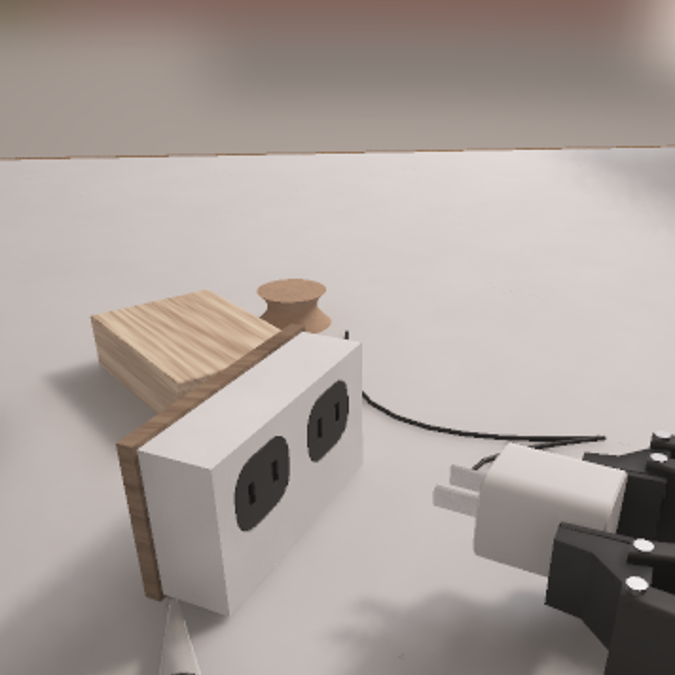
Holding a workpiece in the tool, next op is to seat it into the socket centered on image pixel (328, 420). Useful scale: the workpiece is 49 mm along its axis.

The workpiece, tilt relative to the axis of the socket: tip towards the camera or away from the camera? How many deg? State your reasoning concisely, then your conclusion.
If it were straight, the workpiece would be seen about 75° from end-on
It's seen about 73° from end-on
Its rear end leans 75 - 73 = 2° towards the camera, so its tip points away from the camera
=> 2° away
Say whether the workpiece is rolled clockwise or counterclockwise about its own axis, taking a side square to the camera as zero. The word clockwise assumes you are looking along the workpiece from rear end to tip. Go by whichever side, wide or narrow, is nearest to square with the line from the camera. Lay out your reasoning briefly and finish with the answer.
Across its tip, its midline runs from [441, 493] to [443, 475]
Square to the camera, that would run from [439, 494] to [445, 473]
So it's rolled about 34° counterclockwise
=> counterclockwise
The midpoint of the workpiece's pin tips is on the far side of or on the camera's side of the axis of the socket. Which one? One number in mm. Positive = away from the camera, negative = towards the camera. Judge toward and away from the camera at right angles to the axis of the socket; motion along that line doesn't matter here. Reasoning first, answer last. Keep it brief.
Tip at [442, 484], socket at [328, 420]
Gap along the axis ≈ 47.5 mm
Pushed straight in, it lands at [300, 449]
Its miss has a component of 20.6 px towards the camera
Scale that way ≈ 1.32 px/mm
Offset = 20.6 / 1.32 = 15.6 mm
=> -15.6
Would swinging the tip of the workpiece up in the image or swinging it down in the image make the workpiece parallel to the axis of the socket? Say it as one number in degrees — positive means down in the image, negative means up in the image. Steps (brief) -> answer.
Tip at [442, 484]
30 mm back along its center line: [541, 511]
If it were straight, that would be at [542, 508]
The difference has a component of 3.2 px down in the image
At about 3.57 px/mm, that's 3.2 / 3.57 = 0.9 mm
Its rear end leans asin(0.9 / 30) = 2° that way, so its tip points up in the image
=> 2
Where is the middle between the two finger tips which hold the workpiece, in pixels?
[565, 522]
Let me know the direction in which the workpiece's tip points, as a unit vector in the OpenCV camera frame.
[-0.90, -0.23, 0.38]
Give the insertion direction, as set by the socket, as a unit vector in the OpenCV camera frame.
[-0.92, -0.20, 0.34]
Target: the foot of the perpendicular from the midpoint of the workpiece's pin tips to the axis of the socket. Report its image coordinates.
[463, 451]
